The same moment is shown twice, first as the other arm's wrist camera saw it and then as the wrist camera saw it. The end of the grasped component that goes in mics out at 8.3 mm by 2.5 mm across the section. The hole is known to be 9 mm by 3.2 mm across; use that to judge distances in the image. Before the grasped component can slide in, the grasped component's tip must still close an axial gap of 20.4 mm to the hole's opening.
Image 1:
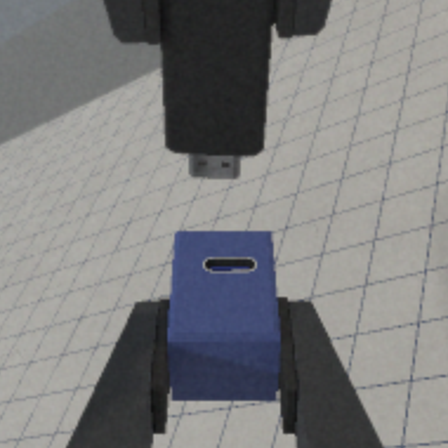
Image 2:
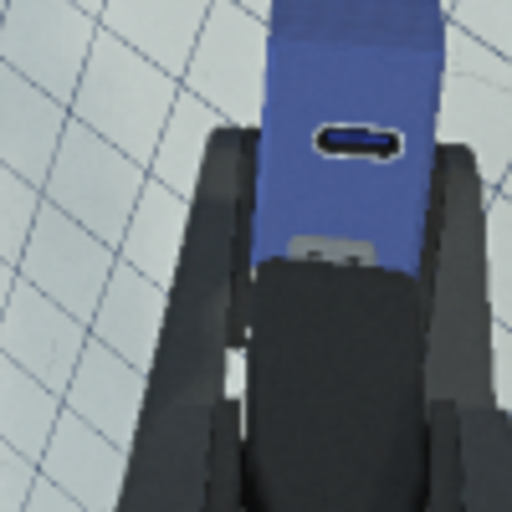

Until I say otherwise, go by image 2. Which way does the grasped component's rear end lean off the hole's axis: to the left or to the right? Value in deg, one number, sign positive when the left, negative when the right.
-1

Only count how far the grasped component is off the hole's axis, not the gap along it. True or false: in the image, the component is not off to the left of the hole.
False

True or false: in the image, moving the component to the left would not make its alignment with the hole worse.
False

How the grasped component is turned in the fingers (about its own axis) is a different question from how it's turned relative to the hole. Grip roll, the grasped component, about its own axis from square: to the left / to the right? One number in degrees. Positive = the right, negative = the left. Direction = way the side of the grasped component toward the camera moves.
7

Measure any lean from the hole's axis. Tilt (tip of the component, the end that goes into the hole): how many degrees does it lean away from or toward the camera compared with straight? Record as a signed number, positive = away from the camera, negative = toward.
-6°

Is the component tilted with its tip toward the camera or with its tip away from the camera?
It's tilted 6° with its tip toward the camera.

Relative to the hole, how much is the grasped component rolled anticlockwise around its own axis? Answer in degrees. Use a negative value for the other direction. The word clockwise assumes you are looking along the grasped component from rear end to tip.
-3

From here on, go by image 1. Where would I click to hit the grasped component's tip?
(214, 174)

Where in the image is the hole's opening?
(229, 264)

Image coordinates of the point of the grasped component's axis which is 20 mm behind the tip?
(216, 70)

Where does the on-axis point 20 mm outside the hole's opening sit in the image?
(230, 173)

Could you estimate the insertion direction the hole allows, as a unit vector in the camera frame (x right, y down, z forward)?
[0.01, 0.77, 0.64]

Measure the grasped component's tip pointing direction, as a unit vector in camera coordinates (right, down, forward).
[-0.01, 0.70, 0.72]

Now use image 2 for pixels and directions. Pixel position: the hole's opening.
(358, 142)

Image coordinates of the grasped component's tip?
(332, 246)

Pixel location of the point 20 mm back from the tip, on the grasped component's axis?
(333, 385)

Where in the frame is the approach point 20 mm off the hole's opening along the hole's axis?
(359, 238)

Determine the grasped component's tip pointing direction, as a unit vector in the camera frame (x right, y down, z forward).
[0.00, -0.62, 0.78]

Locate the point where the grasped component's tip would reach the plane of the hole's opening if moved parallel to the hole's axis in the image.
(334, 147)

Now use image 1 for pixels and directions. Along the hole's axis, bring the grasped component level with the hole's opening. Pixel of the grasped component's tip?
(215, 268)
